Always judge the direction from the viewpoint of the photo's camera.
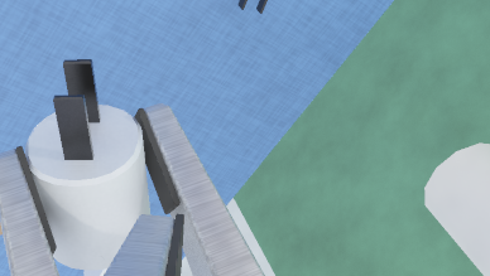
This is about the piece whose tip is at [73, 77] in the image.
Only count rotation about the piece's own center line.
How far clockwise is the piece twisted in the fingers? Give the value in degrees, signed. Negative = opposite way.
+27
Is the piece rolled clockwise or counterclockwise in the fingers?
clockwise
